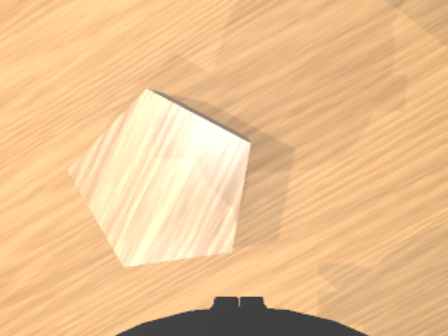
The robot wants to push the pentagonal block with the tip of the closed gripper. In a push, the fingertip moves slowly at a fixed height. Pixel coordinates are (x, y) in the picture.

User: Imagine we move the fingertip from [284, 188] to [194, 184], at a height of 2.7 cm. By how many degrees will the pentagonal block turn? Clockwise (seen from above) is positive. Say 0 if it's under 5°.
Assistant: 0
